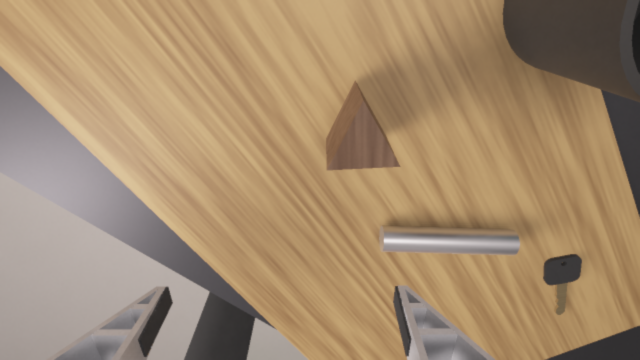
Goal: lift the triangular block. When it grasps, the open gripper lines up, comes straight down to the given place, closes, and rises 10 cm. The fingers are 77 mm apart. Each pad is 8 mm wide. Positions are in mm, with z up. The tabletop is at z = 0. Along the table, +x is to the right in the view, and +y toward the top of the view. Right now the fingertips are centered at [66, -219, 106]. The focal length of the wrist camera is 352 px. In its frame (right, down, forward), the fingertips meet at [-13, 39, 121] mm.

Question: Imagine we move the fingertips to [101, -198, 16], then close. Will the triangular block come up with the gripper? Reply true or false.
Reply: true

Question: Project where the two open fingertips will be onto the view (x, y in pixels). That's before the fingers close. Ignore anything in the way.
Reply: [289, 144] and [431, 143]

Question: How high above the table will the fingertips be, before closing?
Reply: 16 mm

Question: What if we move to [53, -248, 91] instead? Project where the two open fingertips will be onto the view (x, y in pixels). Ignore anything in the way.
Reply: [164, 320] and [347, 320]

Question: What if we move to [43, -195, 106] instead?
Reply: [80, 239] and [324, 238]

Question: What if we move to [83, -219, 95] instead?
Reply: [226, 272] and [432, 271]

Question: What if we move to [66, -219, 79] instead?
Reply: [195, 247] and [382, 246]

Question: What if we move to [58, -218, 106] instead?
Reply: [145, 292] and [369, 291]

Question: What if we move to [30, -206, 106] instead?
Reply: [54, 266] and [287, 265]
